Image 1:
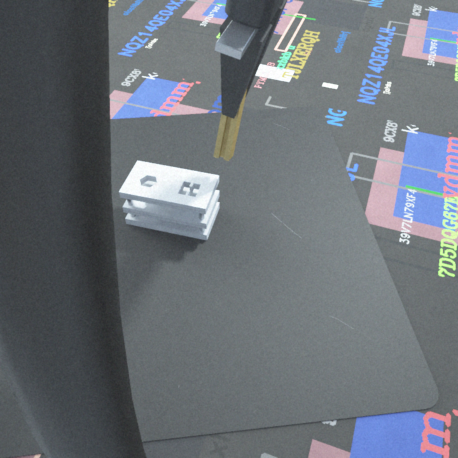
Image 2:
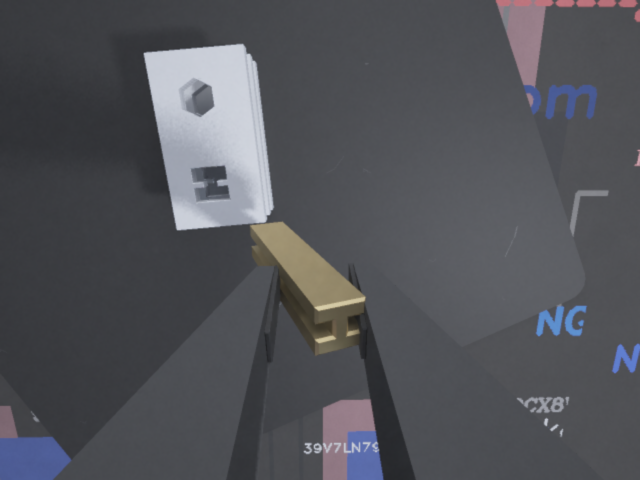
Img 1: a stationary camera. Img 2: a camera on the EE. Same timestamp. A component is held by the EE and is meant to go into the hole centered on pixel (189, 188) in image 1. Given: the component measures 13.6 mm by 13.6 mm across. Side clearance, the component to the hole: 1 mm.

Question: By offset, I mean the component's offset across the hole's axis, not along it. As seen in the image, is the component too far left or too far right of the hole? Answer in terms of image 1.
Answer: Too far right
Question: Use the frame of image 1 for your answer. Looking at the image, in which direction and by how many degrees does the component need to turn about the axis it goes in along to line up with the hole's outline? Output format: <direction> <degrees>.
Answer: counterclockwise 4
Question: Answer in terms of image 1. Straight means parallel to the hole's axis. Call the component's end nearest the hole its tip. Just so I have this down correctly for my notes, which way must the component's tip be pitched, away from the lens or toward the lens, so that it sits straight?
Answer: Away
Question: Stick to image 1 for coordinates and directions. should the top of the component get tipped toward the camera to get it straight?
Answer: yes
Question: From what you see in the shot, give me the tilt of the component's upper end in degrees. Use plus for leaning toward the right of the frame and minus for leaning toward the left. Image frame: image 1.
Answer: 12°
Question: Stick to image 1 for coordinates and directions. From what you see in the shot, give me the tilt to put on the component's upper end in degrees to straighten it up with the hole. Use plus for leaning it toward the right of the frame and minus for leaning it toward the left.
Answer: -12°
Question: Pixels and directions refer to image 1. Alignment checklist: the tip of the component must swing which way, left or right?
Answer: right
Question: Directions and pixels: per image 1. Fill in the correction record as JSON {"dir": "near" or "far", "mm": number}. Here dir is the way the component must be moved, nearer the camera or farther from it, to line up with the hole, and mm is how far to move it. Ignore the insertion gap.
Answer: {"dir": "near", "mm": 16.8}
